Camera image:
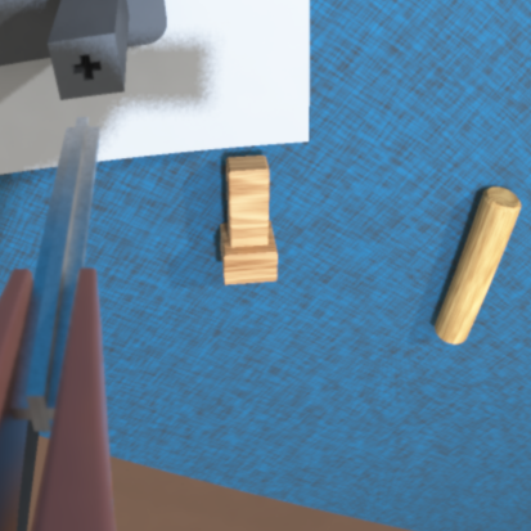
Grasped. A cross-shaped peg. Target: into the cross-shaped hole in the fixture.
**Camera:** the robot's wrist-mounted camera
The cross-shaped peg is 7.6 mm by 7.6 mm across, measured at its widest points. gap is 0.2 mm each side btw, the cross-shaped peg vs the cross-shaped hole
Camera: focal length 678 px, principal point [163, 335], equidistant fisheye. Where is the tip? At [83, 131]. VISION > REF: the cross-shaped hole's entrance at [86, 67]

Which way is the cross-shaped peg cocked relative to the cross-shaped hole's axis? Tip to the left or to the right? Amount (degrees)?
Right, 1 degree
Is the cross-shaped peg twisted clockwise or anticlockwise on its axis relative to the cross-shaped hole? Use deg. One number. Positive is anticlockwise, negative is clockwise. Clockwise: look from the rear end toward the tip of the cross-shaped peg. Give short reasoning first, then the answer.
Across its tip, its midline runs from [66, 132] to [100, 131]
Matched to the cross-shaped hole, that would run from [67, 133] to [99, 129]
So it's rolled about 7° clockwise
Answer: -7
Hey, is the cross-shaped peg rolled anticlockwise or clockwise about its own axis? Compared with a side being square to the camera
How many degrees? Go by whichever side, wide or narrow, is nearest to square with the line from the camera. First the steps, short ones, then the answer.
Across its tip, its midline runs from [66, 132] to [100, 131]
Square to the camera, that would run from [66, 129] to [99, 134]
So it's rolled about 13° anticlockwise
Answer: Anticlockwise, 13 degrees
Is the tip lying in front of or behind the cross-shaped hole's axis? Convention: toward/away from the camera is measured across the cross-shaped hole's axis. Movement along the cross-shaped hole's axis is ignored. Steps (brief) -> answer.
Tip at [83, 131], cross-shaped hole at [86, 67]
Gap along the axis ≈ 41.1 mm
Pushed straight in, it lands at [94, 56]
Its miss has a component of 12.2 px toward the viewer
Scale that way ≈ 3.18 px/mm
Offset = 12.2 / 3.18 = 3.8 mm
Answer: In front
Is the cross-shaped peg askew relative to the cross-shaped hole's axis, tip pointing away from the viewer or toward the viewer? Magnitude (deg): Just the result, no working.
Away, 4 degrees
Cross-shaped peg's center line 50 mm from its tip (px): [60, 269]
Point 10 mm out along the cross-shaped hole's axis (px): [83, 83]
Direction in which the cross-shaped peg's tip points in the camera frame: [-0.02, -0.70, 0.71]
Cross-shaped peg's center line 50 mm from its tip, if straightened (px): [63, 284]
